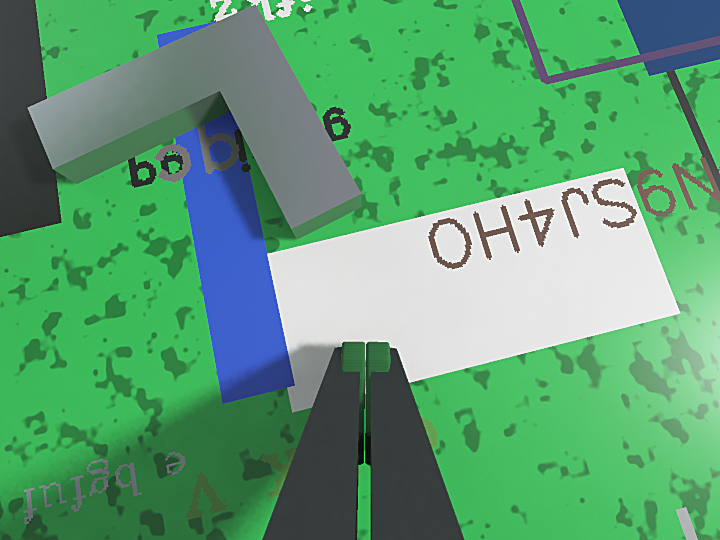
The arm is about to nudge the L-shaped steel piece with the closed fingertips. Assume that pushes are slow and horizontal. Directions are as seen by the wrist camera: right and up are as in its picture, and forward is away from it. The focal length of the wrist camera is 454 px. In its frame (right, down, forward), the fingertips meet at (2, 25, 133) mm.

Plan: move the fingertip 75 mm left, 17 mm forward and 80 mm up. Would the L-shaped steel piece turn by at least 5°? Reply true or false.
true

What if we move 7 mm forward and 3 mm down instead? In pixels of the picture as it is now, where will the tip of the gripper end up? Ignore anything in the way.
(365, 360)

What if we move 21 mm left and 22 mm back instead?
(280, 372)

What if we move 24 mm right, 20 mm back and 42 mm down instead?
(463, 538)
